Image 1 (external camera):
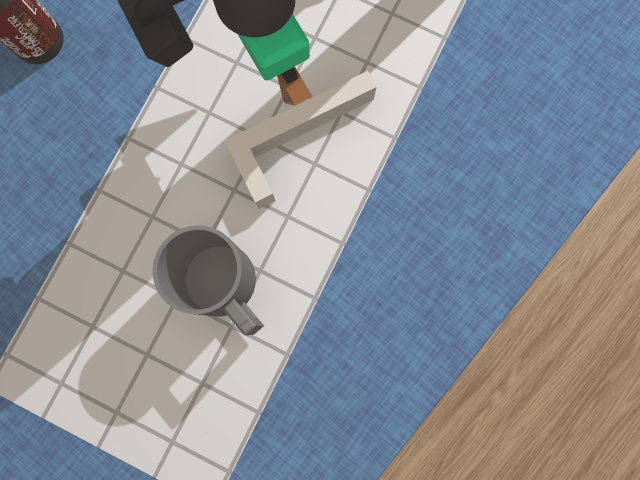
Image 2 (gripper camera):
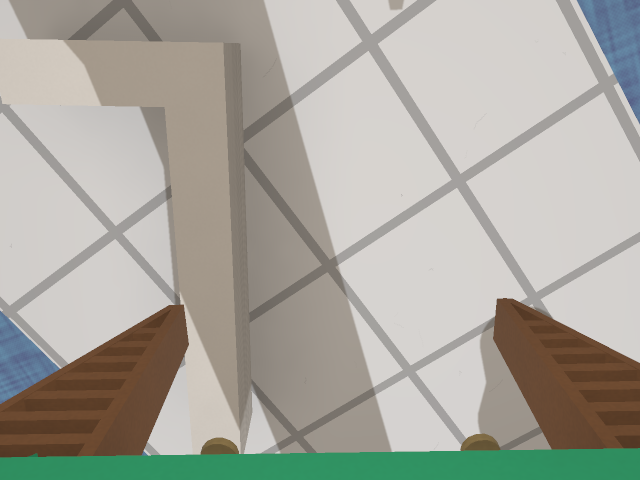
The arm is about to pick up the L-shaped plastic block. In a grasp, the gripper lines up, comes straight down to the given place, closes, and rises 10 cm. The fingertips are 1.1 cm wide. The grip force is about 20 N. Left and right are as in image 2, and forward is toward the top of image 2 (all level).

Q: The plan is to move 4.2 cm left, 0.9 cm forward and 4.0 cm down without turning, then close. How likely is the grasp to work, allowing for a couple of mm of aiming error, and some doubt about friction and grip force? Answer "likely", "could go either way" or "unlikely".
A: could go either way

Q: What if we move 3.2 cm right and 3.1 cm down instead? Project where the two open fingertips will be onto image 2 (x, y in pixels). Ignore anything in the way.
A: [315, 275] and [570, 270]

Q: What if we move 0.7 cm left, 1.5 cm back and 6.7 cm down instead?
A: [214, 272] and [417, 268]

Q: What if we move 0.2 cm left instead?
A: [180, 324] and [488, 318]

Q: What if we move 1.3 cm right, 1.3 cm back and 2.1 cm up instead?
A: [225, 422] and [577, 417]
